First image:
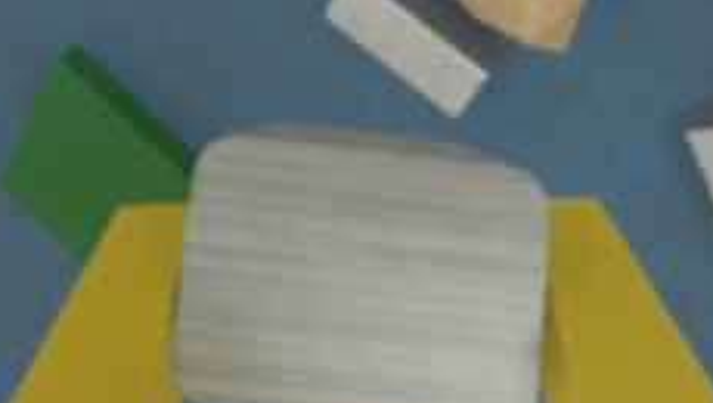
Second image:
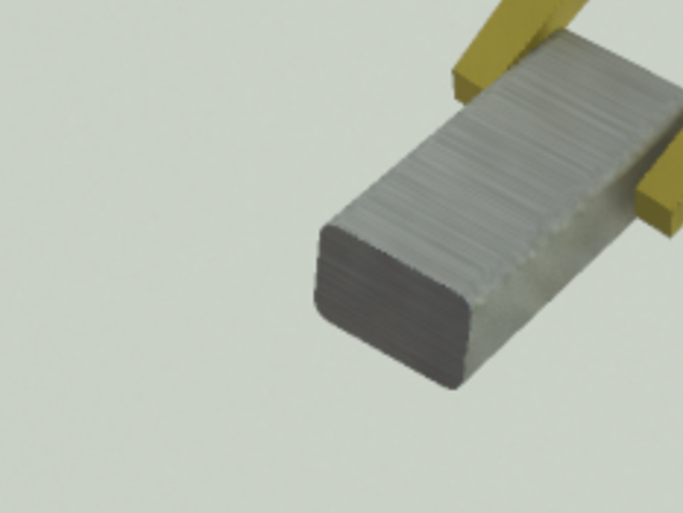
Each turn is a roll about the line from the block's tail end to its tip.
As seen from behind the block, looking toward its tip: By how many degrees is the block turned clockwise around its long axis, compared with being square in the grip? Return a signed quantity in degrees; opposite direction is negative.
+7
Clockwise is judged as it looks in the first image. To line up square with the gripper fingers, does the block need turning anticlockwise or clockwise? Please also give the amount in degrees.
anticlockwise, 7°
